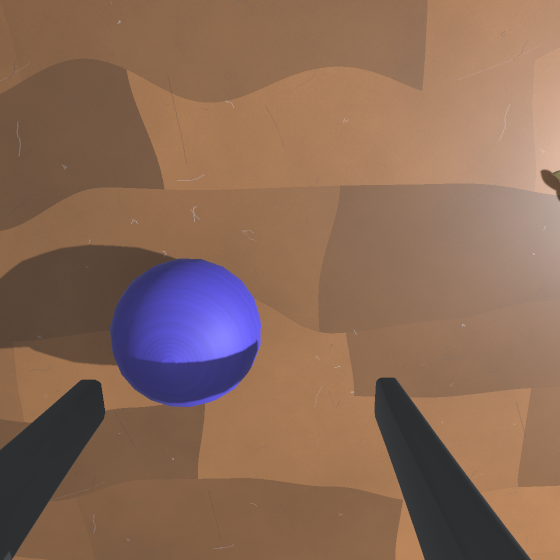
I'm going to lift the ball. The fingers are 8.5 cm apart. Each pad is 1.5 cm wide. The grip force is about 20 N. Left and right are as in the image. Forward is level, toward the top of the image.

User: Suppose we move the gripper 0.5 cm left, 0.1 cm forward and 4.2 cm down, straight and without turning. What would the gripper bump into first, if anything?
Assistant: The ball

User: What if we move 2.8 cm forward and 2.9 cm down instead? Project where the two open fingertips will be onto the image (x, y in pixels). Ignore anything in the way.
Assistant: (127, 285) and (362, 283)
